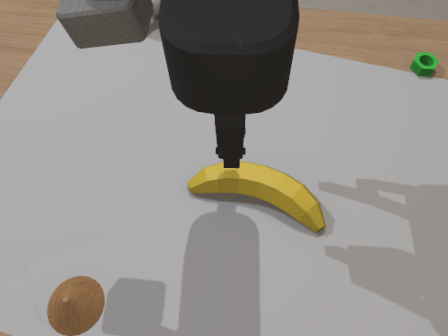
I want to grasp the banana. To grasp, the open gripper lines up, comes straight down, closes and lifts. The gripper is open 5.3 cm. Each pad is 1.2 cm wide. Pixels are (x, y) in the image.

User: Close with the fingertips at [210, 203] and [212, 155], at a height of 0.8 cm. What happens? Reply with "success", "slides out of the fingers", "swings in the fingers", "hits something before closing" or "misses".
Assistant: success
